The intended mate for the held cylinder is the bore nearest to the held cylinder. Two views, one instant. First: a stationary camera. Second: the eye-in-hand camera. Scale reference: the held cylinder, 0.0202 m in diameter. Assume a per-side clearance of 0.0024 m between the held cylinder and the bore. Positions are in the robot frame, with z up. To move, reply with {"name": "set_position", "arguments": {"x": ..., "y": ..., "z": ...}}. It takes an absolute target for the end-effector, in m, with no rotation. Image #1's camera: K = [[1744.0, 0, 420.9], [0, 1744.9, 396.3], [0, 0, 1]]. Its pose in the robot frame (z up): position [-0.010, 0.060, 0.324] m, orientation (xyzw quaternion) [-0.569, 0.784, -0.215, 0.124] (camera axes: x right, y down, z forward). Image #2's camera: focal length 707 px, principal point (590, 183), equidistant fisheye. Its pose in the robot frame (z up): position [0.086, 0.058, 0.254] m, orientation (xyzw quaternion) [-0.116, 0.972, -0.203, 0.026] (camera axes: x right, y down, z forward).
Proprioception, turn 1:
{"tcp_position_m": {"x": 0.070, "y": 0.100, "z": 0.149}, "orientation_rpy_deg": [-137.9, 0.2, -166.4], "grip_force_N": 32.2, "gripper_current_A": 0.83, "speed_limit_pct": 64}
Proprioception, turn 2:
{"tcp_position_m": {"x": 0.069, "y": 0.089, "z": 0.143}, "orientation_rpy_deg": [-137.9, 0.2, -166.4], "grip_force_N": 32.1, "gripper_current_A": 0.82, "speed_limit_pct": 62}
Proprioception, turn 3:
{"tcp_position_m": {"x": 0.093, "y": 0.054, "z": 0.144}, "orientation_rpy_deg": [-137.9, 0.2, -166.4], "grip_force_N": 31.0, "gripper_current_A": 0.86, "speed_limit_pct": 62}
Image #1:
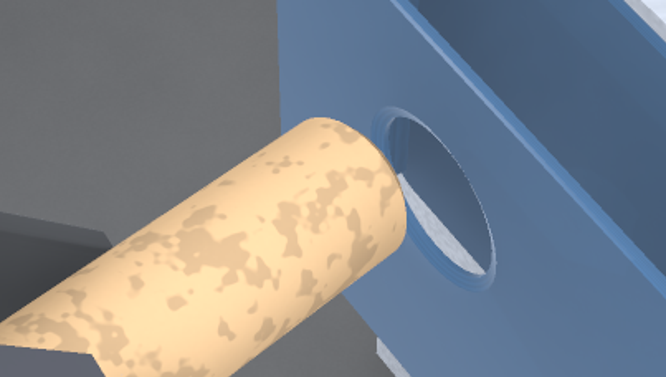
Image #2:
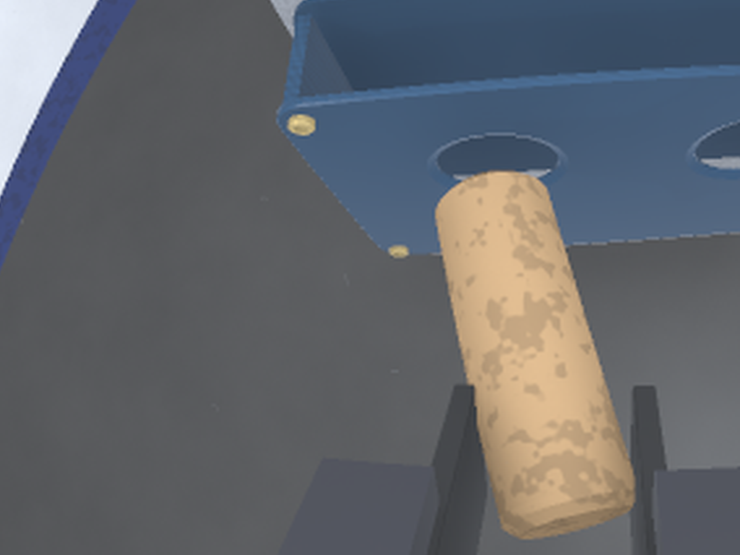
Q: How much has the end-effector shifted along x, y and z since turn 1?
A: {"x": 0.023, "y": -0.046, "z": -0.005}
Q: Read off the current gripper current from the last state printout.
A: 0.86 A
